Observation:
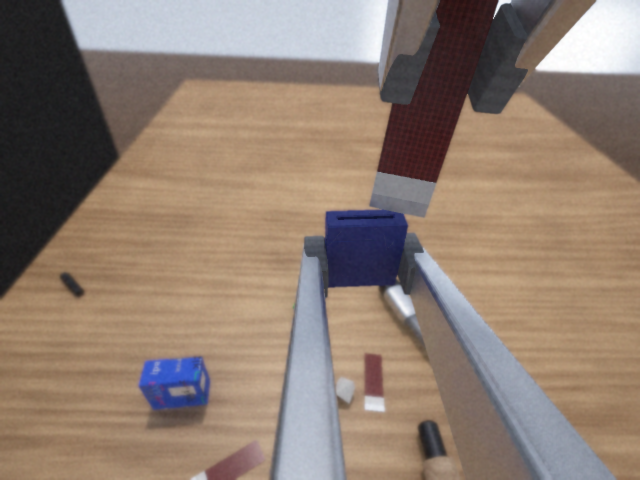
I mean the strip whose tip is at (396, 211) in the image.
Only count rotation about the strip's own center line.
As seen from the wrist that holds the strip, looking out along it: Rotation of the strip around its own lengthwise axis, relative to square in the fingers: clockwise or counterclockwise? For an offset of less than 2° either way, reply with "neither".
clockwise
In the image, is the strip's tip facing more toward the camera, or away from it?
away
